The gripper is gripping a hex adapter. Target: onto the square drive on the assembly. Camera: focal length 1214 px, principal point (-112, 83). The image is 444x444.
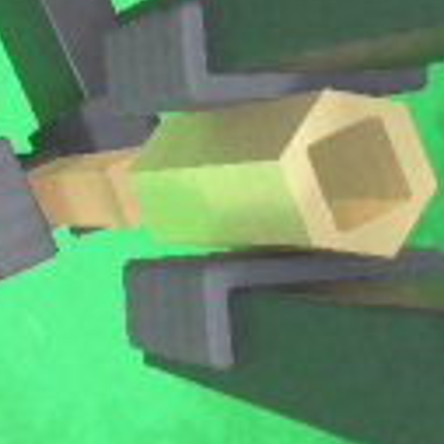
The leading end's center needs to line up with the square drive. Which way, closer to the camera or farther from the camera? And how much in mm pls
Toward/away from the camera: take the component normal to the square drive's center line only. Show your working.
Leading end at (188, 183), square drive at (145, 185)
Gap along the axis ≈ 8.8 mm
Pushed straight on, it lands at (145, 186)
Its miss has a component of 0.9 px closer to the camera
Scale that way ≈ 9.37 px/mm
Offset = 0.9 / 9.37 = 0.1 mm
Answer: Farther, 0.1 mm
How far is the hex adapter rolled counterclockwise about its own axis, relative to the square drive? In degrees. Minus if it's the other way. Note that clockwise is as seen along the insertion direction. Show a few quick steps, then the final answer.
Across its leading end, its midline runs from (163, 122) to (213, 245)
Matched to the square drive, that would run from (163, 122) to (213, 245)
So it's rolled about 0°
Answer: 0
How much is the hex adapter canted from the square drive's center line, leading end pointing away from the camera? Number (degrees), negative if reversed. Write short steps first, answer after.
If it were straight, the hex adapter would be seen about 28° from end-on
It's seen about 28° from end-on
Its rear end leans 28 - 28 = 0°
Answer: 0
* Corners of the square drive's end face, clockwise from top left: (106, 167), (160, 143), (185, 203), (130, 228)
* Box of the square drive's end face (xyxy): [106, 143, 185, 228]
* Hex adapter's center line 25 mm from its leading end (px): (356, 173)
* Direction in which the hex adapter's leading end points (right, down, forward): [-0.24, 0.11, 0.96]
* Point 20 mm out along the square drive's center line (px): (254, 178)
